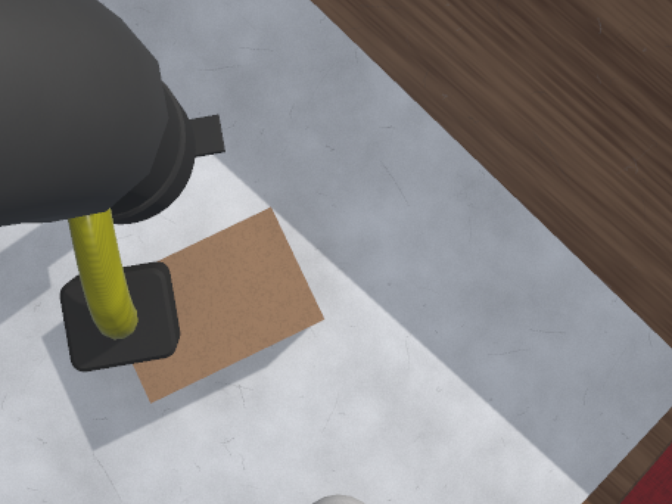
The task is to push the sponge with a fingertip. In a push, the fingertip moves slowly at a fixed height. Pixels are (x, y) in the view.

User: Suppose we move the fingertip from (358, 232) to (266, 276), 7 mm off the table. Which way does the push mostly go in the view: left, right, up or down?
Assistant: left

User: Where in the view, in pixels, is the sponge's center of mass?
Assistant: (213, 302)

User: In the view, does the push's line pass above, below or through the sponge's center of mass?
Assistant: Through it

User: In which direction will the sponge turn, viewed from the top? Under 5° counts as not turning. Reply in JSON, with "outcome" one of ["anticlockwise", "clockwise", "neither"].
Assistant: {"outcome": "neither"}
